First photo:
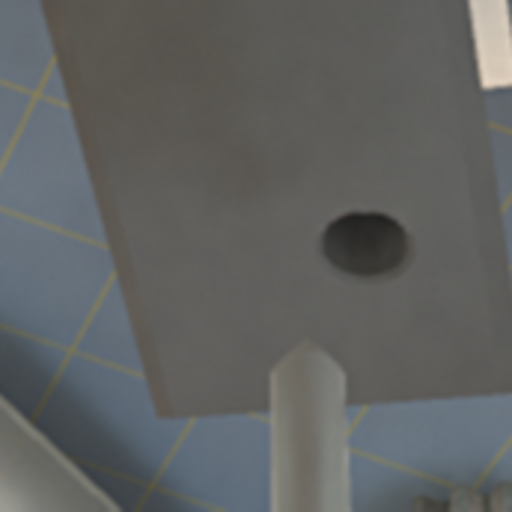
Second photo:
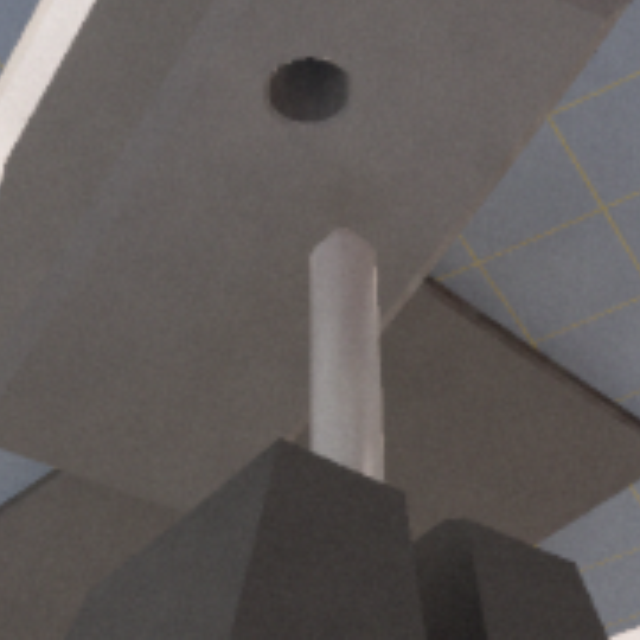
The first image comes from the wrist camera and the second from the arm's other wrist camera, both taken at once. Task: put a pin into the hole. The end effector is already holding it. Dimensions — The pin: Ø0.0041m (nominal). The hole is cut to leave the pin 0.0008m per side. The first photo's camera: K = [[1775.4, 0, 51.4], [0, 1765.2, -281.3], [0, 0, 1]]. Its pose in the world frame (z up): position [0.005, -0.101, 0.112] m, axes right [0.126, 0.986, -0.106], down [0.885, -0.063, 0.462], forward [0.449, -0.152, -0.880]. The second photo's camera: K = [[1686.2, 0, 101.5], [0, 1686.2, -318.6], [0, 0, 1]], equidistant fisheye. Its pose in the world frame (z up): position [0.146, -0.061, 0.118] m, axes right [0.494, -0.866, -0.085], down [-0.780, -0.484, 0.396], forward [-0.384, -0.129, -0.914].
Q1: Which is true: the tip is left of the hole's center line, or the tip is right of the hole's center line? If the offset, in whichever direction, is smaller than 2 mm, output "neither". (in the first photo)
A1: left
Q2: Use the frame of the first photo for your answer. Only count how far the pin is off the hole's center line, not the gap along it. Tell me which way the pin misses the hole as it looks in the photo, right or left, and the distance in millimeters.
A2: Left, 3.8 millimeters
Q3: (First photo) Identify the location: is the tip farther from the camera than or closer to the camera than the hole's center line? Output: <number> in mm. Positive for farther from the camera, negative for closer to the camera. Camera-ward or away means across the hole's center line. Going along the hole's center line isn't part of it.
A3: -2.0
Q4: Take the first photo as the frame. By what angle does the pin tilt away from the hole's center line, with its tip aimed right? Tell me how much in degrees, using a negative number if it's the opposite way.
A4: 0
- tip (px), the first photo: (307, 346)
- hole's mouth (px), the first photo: (365, 248)
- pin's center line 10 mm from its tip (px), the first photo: (311, 486)
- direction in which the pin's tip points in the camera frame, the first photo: [0.11, -0.45, 0.89]
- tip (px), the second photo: (342, 232)
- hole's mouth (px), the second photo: (309, 93)
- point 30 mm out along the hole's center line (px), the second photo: (316, 424)
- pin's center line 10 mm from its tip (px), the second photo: (345, 344)
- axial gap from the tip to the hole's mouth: 10.0 mm
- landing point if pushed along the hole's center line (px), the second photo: (337, 136)
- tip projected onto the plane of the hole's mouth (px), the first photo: (303, 224)
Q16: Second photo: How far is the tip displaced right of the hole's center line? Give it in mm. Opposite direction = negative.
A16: 1.8
